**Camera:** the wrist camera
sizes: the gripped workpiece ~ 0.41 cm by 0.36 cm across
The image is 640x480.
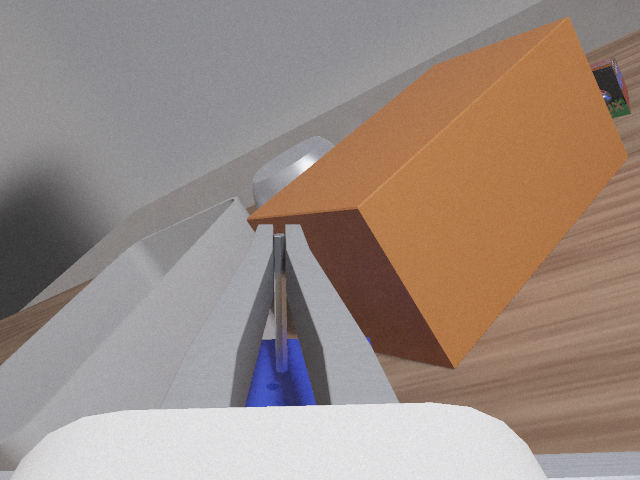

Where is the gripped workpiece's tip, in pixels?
x=281, y=370
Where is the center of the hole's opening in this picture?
x=272, y=386
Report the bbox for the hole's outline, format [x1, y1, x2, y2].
[266, 383, 278, 390]
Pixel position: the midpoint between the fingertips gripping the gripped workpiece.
x=279, y=246
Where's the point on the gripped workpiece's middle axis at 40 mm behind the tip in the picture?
x=279, y=258
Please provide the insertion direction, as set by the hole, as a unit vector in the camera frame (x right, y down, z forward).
[-0.01, 0.94, 0.33]
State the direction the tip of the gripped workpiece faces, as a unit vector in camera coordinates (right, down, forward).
[0.00, 0.96, 0.29]
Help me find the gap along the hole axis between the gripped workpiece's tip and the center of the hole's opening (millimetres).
6.4 mm
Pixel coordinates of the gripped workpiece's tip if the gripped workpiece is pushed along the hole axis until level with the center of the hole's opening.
x=281, y=386
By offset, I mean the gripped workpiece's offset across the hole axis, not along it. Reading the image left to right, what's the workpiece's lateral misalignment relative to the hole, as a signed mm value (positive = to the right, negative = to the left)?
+3.3 mm
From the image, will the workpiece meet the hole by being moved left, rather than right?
Yes
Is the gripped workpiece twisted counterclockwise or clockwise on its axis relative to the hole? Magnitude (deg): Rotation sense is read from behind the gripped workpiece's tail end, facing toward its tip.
Can't tell exactly from this view: probably between 5.0 deg clockwise and 31.0 deg counterclockwise. I'd look again from closer, or from another side.
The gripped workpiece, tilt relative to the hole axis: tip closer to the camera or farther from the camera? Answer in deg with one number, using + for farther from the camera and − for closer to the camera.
-2.7
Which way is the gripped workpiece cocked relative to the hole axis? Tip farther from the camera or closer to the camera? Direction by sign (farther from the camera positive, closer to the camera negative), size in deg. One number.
-2.7
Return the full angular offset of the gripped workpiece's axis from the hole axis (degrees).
2.8 deg
